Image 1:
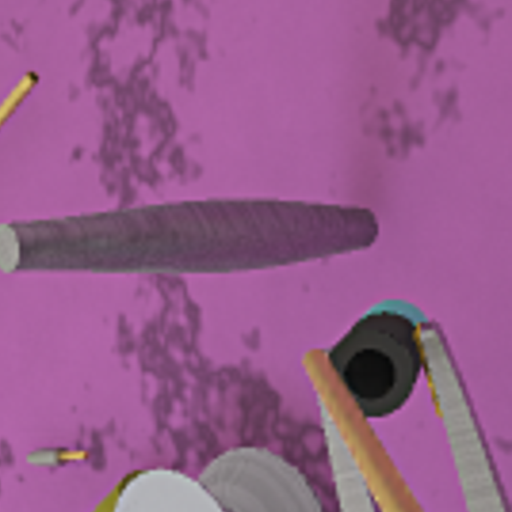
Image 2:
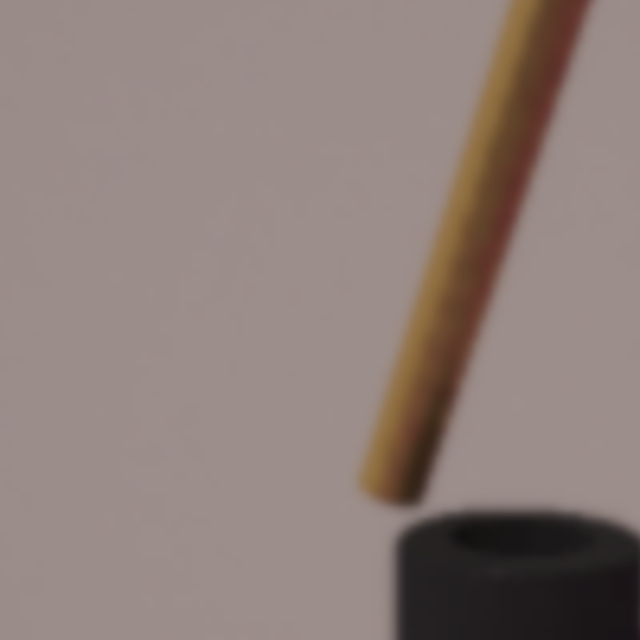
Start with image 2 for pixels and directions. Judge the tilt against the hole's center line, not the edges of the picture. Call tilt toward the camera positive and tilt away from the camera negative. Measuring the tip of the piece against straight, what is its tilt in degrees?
-13°

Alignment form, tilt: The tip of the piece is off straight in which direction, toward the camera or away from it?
The tip is off straight by 13° away from the camera.

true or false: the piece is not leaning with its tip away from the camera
false

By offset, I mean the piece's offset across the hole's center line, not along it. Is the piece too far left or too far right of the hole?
left

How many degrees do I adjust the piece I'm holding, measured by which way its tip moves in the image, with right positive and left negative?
16°

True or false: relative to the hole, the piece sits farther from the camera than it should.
True

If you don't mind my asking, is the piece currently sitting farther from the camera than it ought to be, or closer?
farther
